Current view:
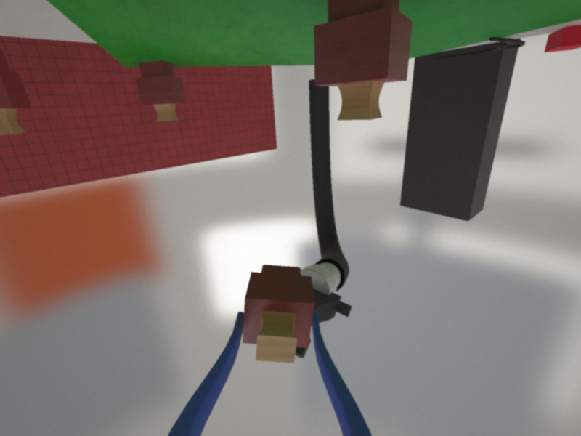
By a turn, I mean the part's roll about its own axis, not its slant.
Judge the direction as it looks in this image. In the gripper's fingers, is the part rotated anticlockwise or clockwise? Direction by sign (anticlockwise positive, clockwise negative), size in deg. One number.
-5
